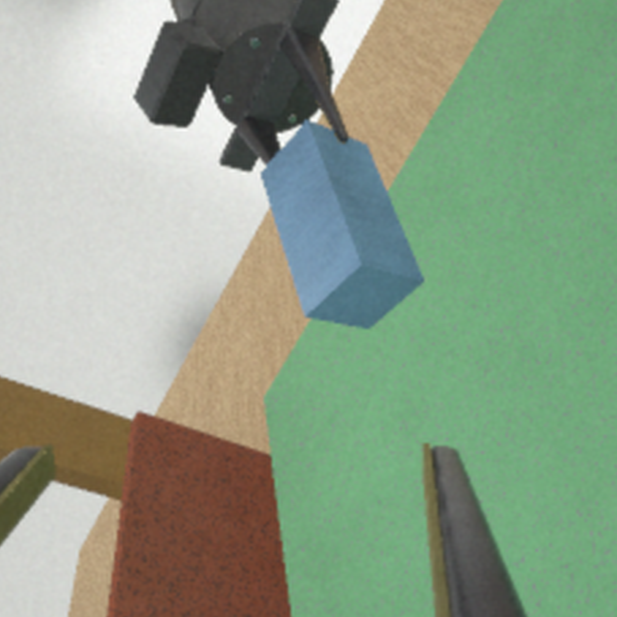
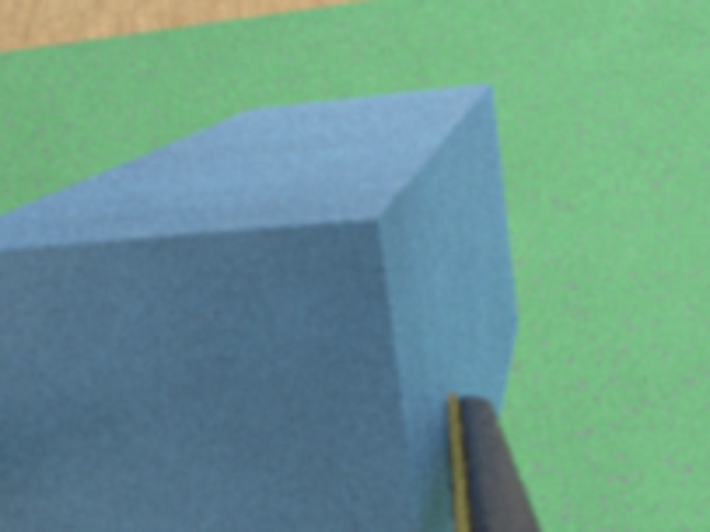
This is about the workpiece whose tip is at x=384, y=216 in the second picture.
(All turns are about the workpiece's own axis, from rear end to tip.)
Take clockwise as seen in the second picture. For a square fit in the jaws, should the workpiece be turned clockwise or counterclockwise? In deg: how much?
clockwise, 7°

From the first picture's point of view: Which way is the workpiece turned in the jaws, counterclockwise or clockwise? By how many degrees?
clockwise, 7°

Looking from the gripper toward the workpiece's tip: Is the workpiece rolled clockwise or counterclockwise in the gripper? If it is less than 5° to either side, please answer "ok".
counterclockwise

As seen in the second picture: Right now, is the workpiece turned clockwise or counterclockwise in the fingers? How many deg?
counterclockwise, 7°

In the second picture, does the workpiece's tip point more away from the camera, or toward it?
away
